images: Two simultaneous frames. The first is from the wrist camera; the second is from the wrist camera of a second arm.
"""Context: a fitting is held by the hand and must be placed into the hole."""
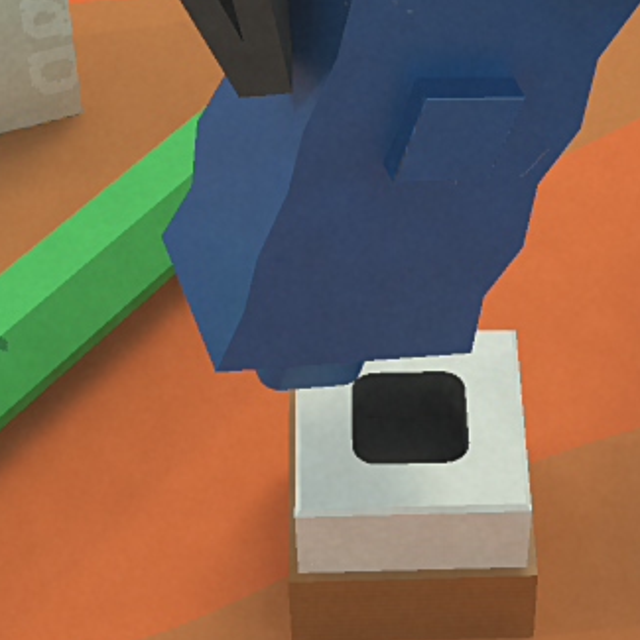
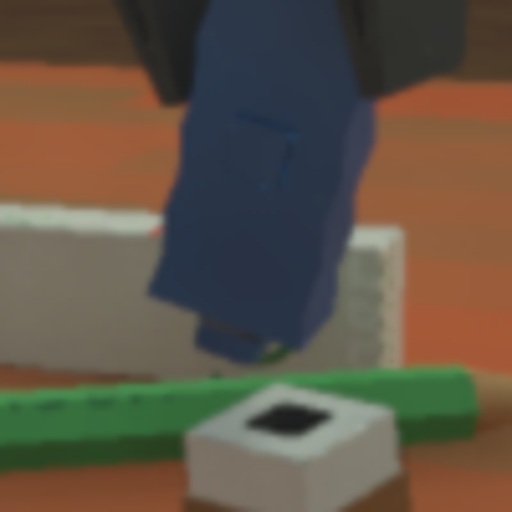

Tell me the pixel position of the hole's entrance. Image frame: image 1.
(409, 416)
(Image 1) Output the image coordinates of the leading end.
(295, 349)
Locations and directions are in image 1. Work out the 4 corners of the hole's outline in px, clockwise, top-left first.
(350, 373), (464, 370), (470, 462), (352, 465)
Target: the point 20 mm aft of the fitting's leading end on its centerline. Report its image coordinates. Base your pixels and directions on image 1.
(378, 140)
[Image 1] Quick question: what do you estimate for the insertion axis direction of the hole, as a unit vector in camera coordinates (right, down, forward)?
[-0.02, 0.64, 0.77]
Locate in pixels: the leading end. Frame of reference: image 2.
(231, 345)
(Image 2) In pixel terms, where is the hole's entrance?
(288, 419)
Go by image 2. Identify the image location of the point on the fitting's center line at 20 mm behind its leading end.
(266, 189)
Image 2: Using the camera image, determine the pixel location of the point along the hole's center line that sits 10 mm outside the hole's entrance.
(280, 335)
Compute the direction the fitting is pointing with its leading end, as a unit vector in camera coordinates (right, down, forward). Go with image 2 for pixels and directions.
[-0.16, 0.93, 0.33]
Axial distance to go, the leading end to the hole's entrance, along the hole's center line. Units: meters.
0.007 m
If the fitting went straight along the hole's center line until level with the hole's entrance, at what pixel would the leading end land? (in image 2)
(237, 404)
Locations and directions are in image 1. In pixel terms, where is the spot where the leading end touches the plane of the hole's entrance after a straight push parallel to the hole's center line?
(299, 410)
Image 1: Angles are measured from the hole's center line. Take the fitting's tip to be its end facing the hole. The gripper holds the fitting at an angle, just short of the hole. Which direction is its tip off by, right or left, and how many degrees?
Left, 18 degrees
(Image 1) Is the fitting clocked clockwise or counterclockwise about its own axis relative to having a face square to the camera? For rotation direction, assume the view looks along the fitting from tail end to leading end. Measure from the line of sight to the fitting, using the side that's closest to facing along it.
Counterclockwise
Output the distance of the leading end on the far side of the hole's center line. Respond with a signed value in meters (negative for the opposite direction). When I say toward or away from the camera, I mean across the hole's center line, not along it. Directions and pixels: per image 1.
0.001
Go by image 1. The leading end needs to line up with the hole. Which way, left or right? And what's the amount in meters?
0.008 m right
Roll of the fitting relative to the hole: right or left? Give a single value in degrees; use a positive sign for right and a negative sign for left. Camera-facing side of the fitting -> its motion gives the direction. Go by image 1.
19
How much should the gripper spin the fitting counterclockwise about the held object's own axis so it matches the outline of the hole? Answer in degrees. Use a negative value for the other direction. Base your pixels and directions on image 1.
-19
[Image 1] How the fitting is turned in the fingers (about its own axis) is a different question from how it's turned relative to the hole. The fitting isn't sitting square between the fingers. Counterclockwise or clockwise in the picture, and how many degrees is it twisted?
Counterclockwise, 20°
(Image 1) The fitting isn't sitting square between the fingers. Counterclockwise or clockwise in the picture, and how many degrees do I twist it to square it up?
Clockwise, 20°
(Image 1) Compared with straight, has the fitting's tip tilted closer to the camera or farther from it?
Closer to the camera.
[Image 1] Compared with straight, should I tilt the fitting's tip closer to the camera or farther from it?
Farther from the camera.
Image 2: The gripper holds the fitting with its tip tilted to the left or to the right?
The tip is tilted to the left.
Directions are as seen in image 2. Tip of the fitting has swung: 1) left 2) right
1
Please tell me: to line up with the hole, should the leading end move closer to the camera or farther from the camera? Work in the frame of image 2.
Closer
